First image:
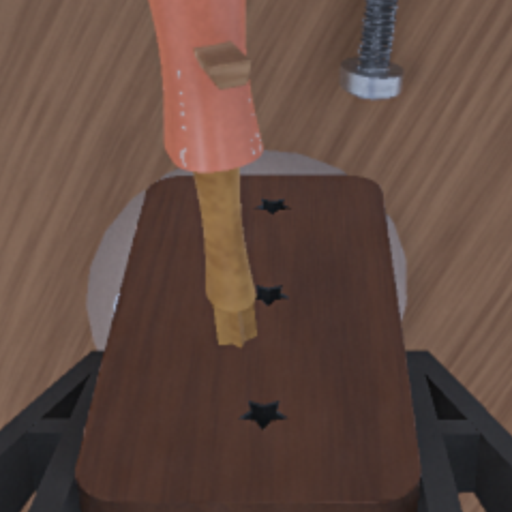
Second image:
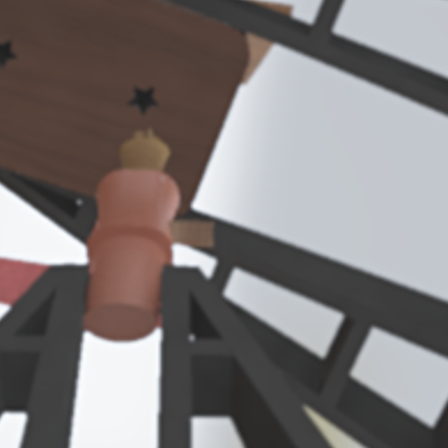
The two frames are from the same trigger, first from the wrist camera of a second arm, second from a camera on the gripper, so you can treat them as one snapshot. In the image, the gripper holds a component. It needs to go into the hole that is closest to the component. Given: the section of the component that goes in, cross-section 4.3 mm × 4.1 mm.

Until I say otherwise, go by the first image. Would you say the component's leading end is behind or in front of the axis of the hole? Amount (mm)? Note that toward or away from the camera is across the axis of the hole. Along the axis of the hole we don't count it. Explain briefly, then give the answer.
The first image: tip at (236,337), hole at (263,413)
The second image: tip at (146,138), hole at (143,99)
Let g be the gap along the axis, d the offset away from the first image's camera, and s the offset to the right in the first image
s ≈ -2.7 mm
In the first image it looks 8.1 mm out along the axis: 0.79 g + 0.61 d + 0.01 s = 8.1
In the second image it looks 1.1 mm across the axis (right is positive): -0.98 d + 0.18 s = 1.1
Solving: g = 11.5 mm, d = -1.6 mm
Final answer: 1.6 mm in front
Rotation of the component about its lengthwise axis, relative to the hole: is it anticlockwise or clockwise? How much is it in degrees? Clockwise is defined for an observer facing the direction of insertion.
19° anticlockwise
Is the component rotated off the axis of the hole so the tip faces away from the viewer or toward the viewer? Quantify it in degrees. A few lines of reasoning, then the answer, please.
If it were straight, the component would be seen about 56° from end-on
It's seen about 57° from end-on
Its rear end leans 57 - 56 = 1° away from the viewer, so its tip points toward the viewer
Final answer: 1° toward
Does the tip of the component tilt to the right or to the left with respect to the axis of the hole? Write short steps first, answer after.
Tip at (236,337)
30 mm back along its center line: (204,71)
If it were straight, that would be at (227,70)
The difference has a component of 23.1 px to the left
At about 10.7 px/mm, that's 23.1 / 10.7 = 2.2 mm
Its rear end leans asin(2.2 / 30) = 4° that way, so its tip points to the right
Final answer: right
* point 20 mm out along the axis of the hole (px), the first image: (259,260)
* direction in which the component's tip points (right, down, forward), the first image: [0.07, 0.83, 0.55]
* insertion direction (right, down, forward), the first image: [0.00, 0.83, 0.56]
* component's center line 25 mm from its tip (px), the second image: (136,204)
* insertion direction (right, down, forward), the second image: [-0.01, -0.41, 0.91]
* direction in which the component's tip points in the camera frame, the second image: [0.02, -0.47, 0.88]
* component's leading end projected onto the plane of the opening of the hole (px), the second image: (148,116)
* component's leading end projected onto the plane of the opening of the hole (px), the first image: (239,422)
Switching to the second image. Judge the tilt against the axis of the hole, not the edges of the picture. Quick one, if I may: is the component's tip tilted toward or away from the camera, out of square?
Toward
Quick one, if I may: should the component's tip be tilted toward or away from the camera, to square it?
Away
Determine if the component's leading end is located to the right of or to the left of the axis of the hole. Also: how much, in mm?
1.0 mm right
